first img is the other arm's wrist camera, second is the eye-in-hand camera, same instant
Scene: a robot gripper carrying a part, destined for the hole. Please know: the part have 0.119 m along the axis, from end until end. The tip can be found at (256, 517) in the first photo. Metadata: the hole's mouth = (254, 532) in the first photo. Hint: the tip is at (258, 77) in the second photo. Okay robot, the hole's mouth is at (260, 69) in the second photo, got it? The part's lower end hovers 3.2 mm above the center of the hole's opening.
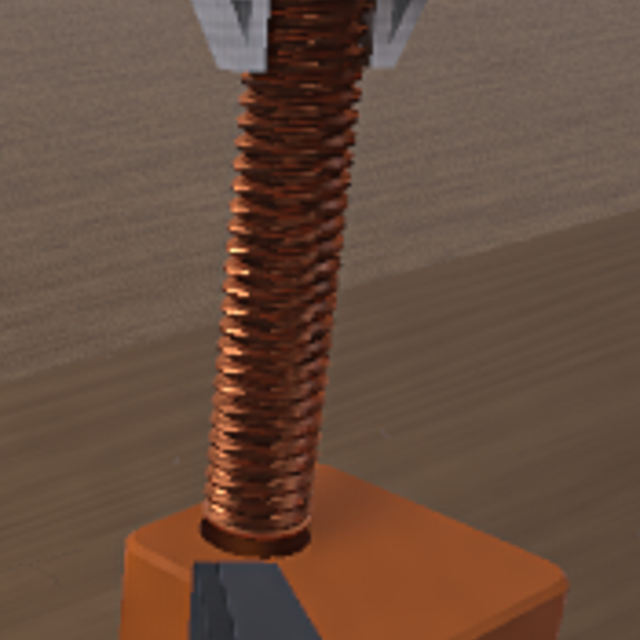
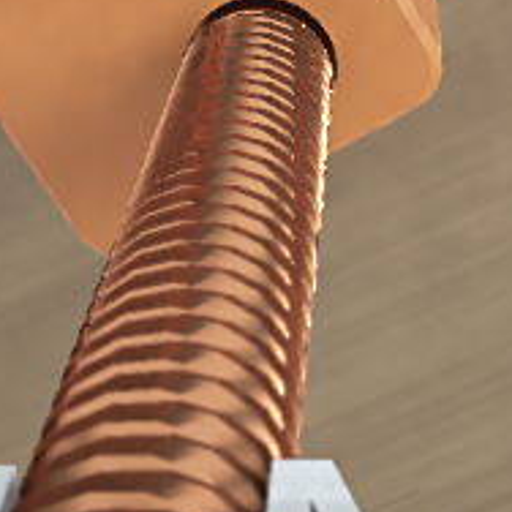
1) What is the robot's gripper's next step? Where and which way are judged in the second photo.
It's lined up and straight, so slide it straight in.
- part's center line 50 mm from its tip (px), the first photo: (283, 254)
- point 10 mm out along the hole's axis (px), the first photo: (260, 483)
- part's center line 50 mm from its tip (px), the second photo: (208, 288)
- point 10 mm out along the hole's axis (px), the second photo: (252, 99)
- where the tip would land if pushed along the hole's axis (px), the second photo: (261, 68)
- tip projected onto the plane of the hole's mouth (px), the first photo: (254, 532)
